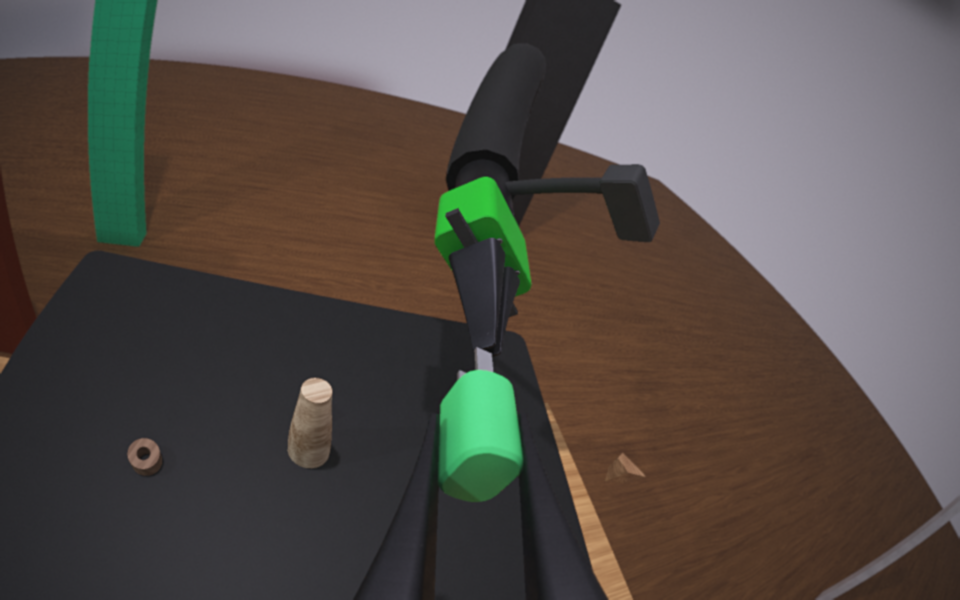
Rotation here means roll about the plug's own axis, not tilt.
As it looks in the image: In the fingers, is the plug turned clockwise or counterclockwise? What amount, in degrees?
clockwise, 31°
